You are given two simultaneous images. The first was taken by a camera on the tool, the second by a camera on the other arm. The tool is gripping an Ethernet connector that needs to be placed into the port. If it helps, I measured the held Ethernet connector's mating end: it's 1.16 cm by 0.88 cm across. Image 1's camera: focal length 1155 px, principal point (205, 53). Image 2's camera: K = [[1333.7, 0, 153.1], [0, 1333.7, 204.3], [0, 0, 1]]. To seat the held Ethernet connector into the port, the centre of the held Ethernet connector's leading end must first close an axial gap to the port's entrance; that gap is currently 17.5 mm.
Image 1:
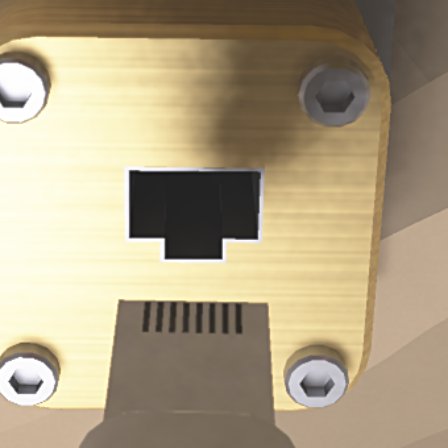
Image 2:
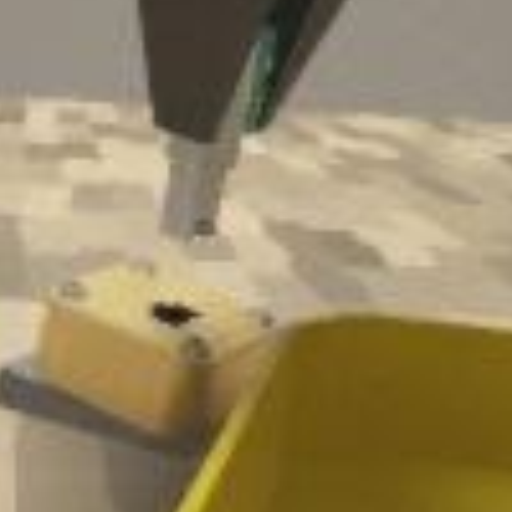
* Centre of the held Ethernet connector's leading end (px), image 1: (192, 332)
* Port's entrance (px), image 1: (194, 205)
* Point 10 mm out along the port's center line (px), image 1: (194, 262)
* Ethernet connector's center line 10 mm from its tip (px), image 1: (189, 425)
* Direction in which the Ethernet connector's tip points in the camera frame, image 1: [0.01, -0.45, 0.90]
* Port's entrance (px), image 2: (175, 314)
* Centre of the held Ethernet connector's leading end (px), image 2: (188, 234)
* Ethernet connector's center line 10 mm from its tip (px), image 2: (196, 187)
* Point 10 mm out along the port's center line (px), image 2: (186, 271)
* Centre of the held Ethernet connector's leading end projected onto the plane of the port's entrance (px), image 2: (168, 311)
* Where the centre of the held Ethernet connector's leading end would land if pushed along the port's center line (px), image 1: (192, 222)
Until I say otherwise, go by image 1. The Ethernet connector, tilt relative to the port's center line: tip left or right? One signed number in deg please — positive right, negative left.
+1
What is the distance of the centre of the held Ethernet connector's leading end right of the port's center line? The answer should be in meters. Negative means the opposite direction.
-0.0001
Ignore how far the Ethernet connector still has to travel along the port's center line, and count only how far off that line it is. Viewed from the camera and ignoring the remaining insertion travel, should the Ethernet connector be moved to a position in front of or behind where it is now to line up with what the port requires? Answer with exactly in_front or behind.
in_front
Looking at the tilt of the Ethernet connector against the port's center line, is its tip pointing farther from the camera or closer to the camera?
Closer
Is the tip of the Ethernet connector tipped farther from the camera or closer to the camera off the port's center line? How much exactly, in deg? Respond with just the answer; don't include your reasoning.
5° closer
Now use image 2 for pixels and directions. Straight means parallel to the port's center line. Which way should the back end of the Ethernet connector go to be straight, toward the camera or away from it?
Toward the camera, by 3°.
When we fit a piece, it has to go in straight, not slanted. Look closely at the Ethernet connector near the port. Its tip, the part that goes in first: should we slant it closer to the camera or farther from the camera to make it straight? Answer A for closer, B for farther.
B
